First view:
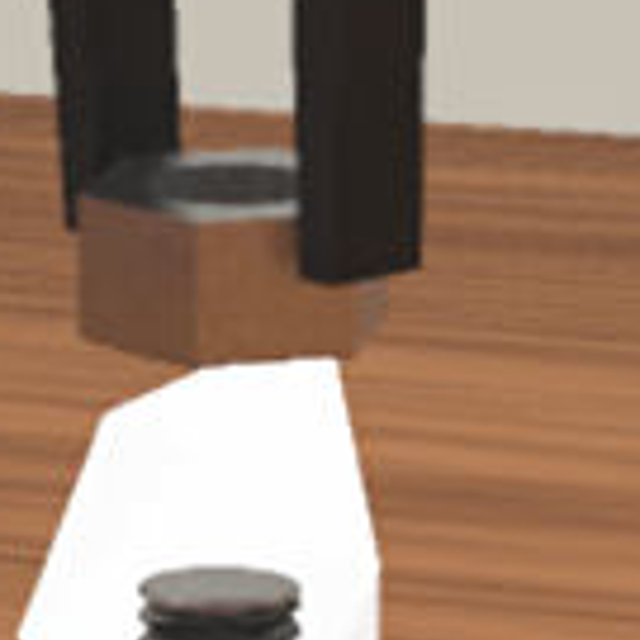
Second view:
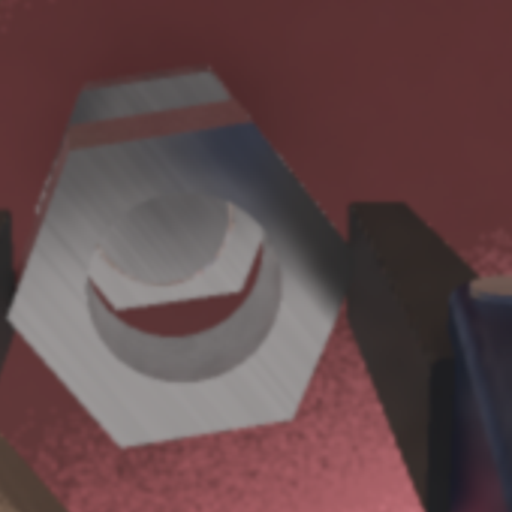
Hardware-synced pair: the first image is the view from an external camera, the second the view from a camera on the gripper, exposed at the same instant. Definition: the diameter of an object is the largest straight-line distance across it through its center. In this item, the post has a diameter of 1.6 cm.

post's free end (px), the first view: [219, 581]
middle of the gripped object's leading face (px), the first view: [234, 329]
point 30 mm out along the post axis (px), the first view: [221, 258]
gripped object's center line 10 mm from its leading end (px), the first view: [235, 222]
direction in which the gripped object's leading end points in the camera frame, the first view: [-0.01, 0.98, 0.18]
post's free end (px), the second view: [160, 215]
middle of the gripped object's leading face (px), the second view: [174, 251]
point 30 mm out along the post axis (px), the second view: [157, 270]
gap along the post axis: 23.6 mm
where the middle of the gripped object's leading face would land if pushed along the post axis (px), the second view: [174, 210]
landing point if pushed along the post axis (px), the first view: [232, 583]

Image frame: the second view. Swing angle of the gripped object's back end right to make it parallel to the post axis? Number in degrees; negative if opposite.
-4

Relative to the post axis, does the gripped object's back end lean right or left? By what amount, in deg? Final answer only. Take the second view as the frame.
4° right

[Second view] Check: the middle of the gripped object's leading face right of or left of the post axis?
right

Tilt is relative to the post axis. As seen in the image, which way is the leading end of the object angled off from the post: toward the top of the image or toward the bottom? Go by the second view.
top

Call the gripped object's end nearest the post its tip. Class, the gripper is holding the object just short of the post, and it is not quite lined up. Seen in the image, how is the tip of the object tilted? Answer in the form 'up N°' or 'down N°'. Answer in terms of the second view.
up 3°

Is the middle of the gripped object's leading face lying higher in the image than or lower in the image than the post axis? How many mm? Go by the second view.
0.5 mm higher
